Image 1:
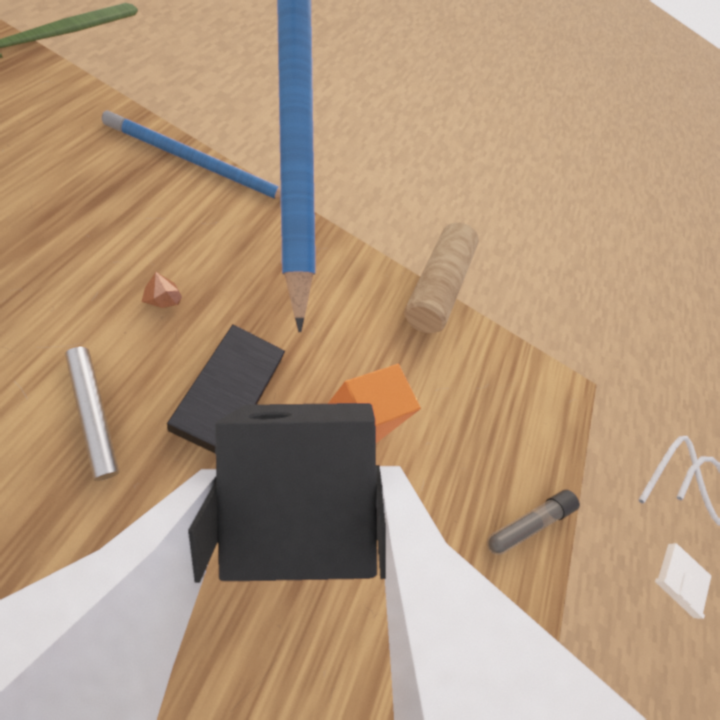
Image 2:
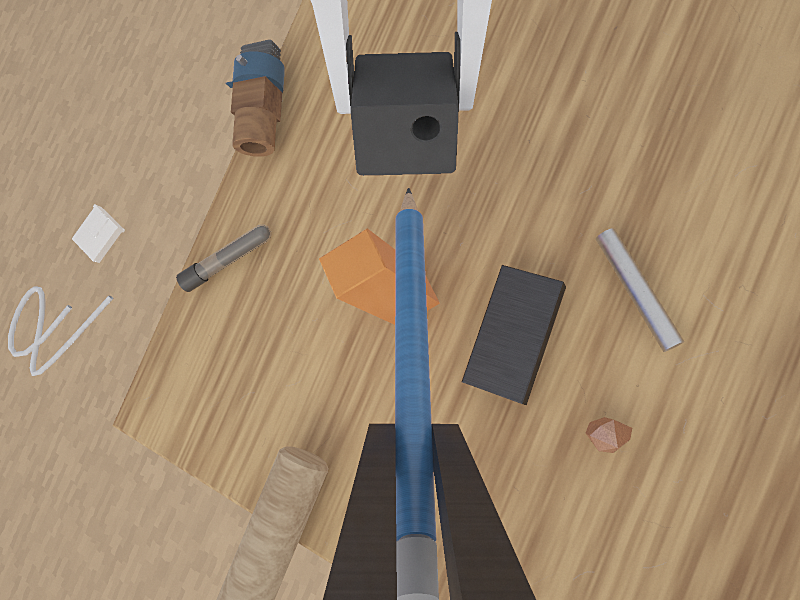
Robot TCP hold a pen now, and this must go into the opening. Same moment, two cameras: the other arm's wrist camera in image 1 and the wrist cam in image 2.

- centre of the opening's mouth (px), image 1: (269, 415)
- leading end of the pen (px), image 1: (299, 332)
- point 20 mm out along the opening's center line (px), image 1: (268, 328)
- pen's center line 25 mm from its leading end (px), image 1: (298, 231)
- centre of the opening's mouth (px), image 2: (426, 129)
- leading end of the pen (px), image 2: (408, 188)
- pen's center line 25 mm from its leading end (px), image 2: (409, 243)
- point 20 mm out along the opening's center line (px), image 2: (428, 166)
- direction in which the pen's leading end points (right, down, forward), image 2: [0.00, -0.75, 0.66]
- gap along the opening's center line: 19.1 mm
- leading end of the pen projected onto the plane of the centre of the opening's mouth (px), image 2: (407, 153)
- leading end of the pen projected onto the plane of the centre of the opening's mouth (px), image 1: (301, 408)

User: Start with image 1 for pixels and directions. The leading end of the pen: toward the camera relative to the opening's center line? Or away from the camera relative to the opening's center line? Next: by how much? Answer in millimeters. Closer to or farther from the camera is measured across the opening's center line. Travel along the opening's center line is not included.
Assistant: 8.0 mm away

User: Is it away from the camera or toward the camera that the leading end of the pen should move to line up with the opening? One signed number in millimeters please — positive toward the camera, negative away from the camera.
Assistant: +8.0

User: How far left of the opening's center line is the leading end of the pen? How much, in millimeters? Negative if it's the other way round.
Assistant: -7.5

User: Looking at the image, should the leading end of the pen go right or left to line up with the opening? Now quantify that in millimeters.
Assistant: 7.5 mm left
